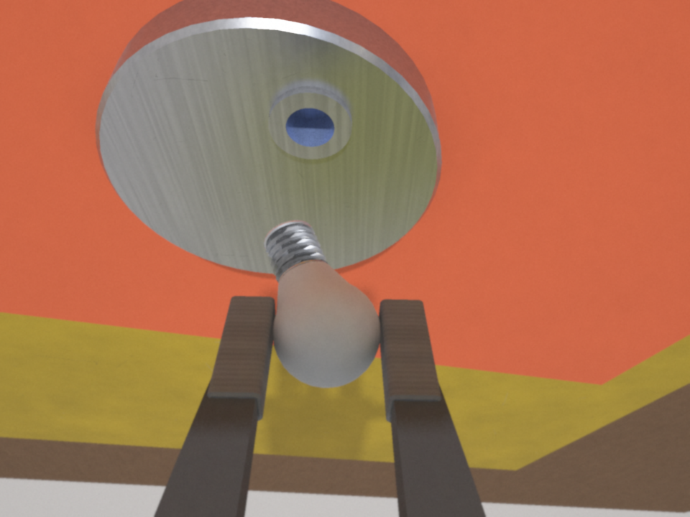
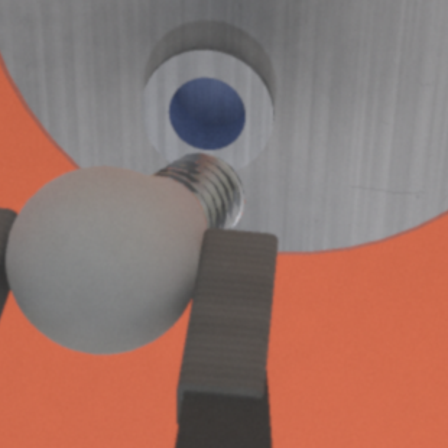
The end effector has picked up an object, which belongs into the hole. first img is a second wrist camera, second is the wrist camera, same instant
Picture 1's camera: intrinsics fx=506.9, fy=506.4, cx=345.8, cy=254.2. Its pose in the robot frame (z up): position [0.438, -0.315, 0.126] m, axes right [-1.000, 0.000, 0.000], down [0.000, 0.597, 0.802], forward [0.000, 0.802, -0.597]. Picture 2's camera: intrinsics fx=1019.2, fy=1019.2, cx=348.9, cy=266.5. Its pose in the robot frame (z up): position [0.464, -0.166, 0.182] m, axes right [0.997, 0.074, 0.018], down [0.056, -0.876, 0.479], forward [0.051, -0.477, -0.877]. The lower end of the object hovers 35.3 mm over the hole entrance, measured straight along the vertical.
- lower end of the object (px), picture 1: (287, 236)
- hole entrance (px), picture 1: (310, 128)
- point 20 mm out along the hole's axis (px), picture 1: (306, 181)
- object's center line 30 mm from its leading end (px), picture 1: (334, 351)
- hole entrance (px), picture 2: (207, 114)
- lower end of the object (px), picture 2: (207, 192)
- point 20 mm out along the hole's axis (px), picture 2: (193, 160)
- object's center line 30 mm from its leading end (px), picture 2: (83, 275)
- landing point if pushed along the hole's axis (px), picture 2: (229, 104)
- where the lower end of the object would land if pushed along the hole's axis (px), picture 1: (296, 133)

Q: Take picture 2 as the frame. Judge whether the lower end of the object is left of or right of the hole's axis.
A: right

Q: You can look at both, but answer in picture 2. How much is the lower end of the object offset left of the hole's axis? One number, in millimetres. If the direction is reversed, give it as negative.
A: -3.1

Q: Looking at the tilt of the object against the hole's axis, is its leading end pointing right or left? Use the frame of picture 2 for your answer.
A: right

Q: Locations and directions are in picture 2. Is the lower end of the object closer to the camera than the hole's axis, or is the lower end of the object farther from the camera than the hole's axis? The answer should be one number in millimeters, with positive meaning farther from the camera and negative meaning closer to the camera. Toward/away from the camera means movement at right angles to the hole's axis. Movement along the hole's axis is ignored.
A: -2.8

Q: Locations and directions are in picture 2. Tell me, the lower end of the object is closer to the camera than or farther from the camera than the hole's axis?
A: closer
